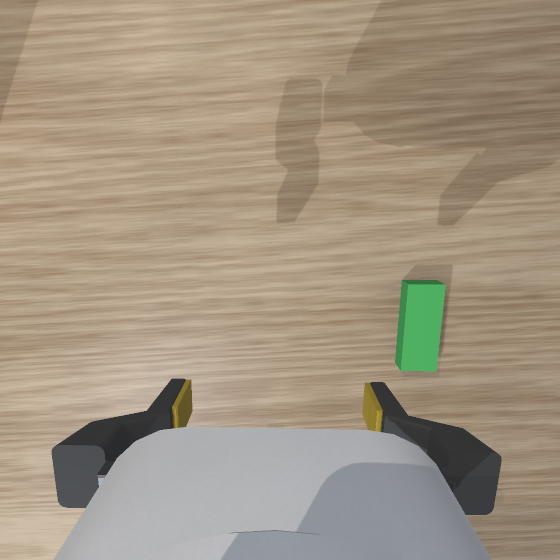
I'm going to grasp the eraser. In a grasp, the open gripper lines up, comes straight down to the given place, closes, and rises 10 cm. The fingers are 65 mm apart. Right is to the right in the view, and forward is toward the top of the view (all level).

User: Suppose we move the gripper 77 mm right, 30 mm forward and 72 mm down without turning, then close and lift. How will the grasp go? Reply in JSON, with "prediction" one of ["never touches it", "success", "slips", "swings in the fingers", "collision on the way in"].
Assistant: {"prediction": "success"}

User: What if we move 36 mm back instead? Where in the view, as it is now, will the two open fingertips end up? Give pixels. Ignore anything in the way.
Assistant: [196, 476] and [358, 479]

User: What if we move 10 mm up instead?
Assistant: [185, 409] and [369, 412]

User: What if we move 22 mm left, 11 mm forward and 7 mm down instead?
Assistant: [140, 360] and [305, 363]

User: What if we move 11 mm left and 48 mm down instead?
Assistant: [193, 345] and [322, 347]
